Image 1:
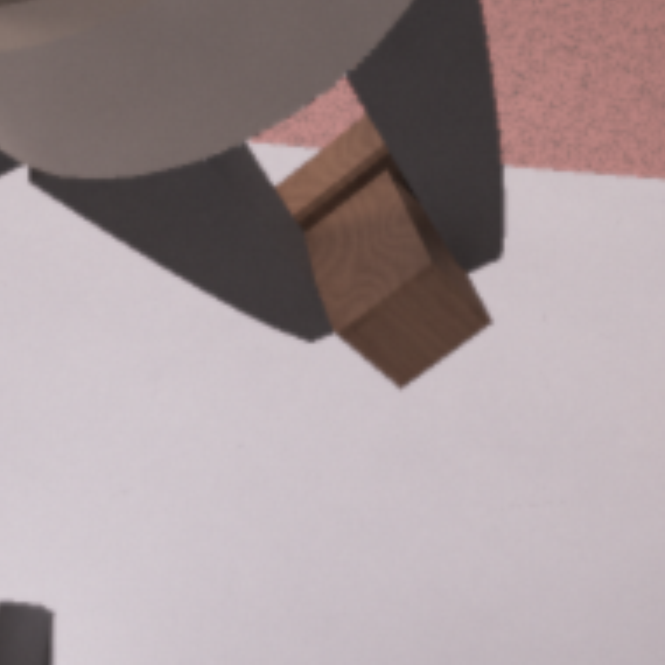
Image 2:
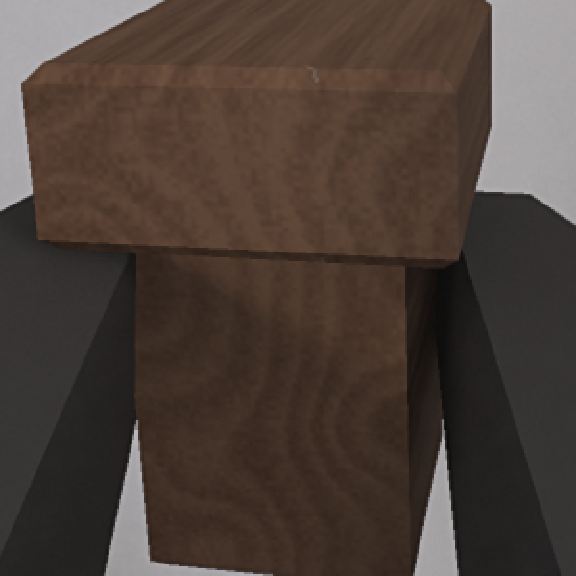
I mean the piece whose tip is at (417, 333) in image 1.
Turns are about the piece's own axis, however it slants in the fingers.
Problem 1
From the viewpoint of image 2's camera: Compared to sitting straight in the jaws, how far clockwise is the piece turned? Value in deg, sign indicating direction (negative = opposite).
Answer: 12
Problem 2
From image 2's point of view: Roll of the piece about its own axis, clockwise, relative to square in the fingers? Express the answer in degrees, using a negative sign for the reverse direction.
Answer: 12
